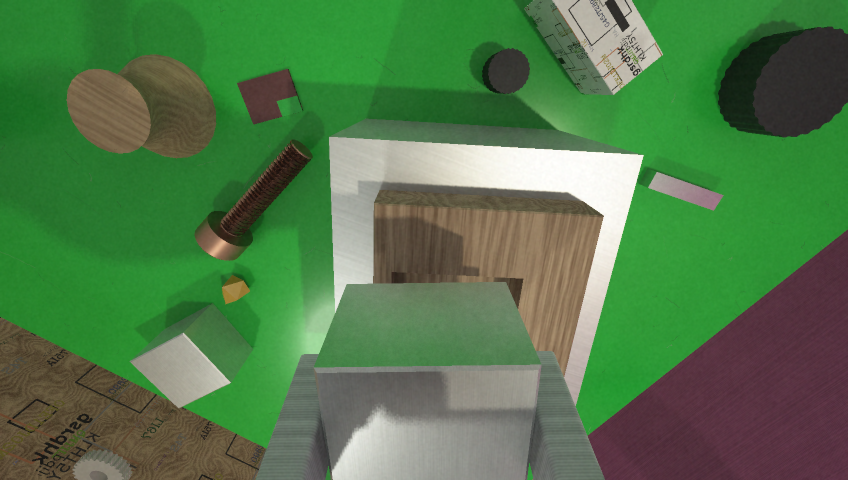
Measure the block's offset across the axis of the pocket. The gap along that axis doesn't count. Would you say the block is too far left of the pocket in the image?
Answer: Yes
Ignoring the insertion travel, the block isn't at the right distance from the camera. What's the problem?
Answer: It's too close to the camera.
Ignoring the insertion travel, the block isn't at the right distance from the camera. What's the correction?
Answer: Move it farther from the camera.
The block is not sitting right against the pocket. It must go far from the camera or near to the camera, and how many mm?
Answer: Far from the camera, by 12 mm.
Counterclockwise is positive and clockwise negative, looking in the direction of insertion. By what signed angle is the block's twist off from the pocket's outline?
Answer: +4°
